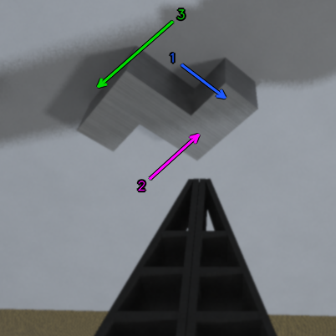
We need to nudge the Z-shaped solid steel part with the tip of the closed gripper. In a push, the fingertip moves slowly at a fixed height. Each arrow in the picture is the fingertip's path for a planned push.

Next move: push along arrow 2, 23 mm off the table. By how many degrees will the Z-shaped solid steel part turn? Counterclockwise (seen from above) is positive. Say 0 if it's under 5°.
23
